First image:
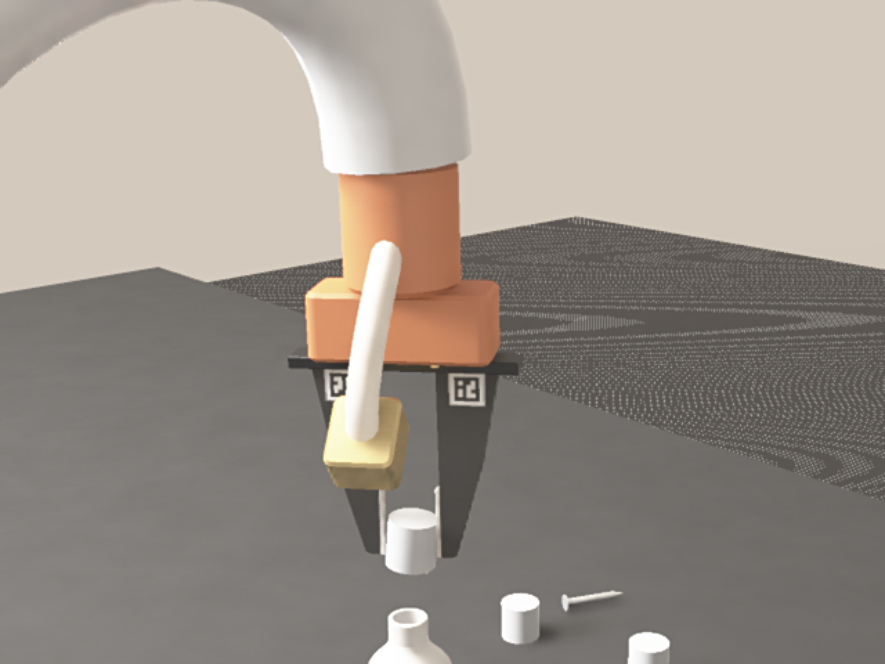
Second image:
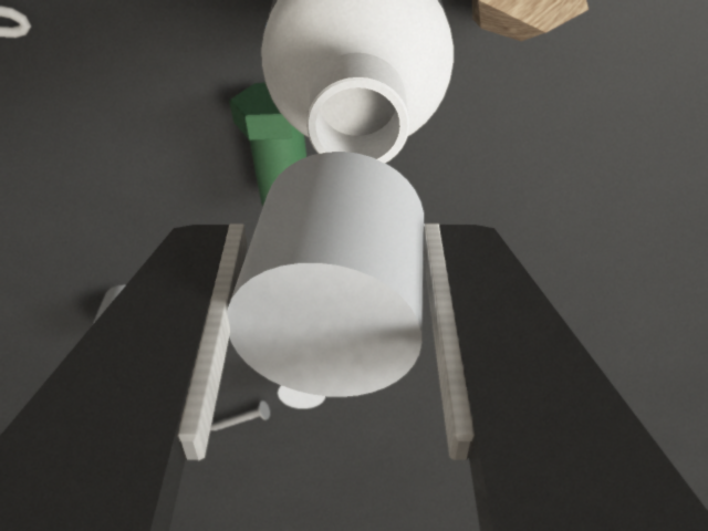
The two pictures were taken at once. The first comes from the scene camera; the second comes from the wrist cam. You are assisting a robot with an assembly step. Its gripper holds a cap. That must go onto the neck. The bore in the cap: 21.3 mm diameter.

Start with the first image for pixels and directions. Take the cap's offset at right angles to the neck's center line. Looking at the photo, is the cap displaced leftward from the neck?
No

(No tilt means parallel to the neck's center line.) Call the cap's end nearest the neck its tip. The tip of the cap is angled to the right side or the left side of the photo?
It is angled to the left side.

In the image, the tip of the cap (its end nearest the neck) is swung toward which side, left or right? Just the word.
left

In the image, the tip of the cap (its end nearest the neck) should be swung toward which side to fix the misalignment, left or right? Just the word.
right
